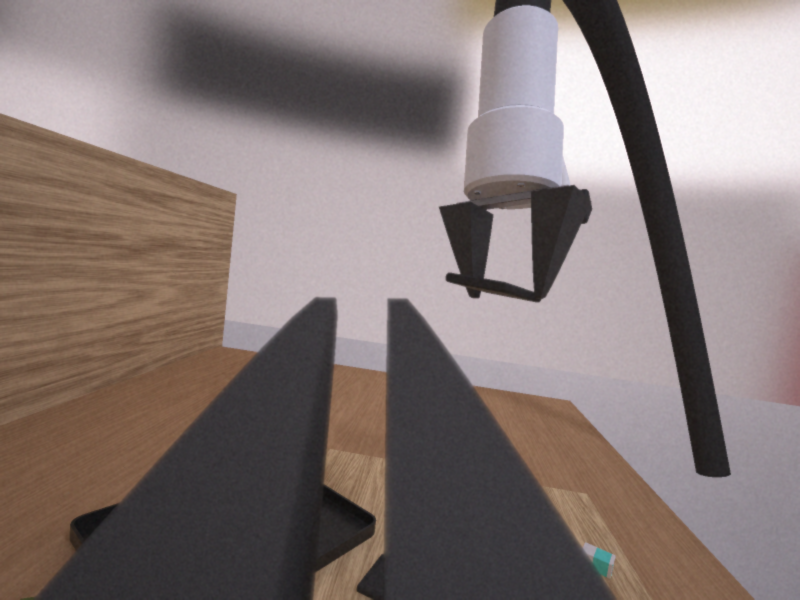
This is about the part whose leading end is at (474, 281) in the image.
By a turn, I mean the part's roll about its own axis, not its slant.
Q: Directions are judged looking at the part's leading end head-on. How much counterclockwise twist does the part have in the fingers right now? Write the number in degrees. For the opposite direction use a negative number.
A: -10
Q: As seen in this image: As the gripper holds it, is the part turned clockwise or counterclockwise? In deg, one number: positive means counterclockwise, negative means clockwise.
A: -10
